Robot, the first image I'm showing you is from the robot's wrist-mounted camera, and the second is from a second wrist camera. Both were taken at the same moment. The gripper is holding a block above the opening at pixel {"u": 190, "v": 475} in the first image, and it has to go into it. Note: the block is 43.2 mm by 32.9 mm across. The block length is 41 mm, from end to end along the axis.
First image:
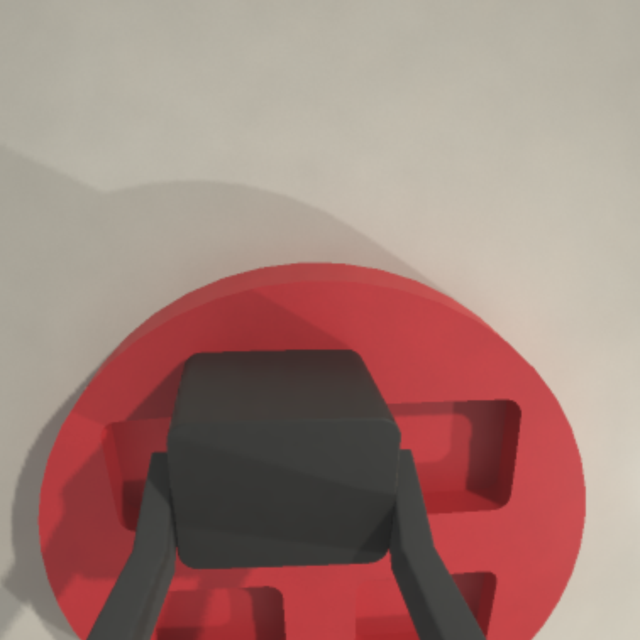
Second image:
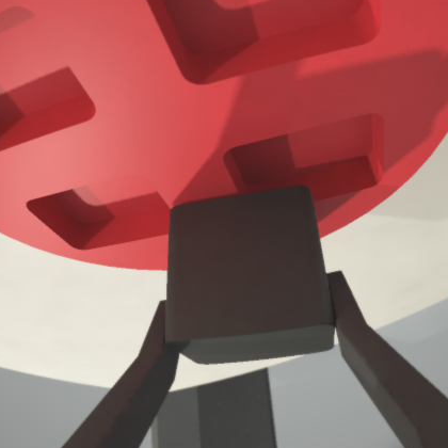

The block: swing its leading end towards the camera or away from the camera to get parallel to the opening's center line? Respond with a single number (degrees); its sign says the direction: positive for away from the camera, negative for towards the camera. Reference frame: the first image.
0
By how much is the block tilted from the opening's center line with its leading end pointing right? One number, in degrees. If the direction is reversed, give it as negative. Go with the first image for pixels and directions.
-2
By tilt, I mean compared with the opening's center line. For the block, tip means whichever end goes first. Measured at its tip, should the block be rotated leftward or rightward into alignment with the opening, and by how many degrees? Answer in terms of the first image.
Rightward, 2°
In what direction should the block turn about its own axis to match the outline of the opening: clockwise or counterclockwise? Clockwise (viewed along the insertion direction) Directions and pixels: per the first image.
Counterclockwise
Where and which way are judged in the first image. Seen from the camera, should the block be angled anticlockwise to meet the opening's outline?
Yes
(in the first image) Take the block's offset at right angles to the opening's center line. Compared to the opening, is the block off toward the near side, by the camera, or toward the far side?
Toward the near side, 21.3 mm.
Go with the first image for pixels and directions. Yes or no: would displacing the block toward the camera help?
No
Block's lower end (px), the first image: [274, 413]
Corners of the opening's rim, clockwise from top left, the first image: [97, 423], [269, 410], [277, 523], [121, 532]
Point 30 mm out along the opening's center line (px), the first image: [176, 539]
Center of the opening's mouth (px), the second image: [310, 169]
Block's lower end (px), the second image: [247, 222]
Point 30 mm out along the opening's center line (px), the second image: [333, 264]
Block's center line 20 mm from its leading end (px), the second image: [251, 279]
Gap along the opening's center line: 0.0021 m
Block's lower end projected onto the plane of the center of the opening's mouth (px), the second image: [246, 217]
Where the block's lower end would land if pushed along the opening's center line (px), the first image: [274, 409]
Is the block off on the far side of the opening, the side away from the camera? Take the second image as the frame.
Yes
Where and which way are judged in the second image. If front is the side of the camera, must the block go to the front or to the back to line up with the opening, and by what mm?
To the front, 19.1 mm.
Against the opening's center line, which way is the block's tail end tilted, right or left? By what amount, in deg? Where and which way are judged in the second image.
2° left
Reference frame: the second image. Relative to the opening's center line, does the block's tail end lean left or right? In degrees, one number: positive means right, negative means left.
-2
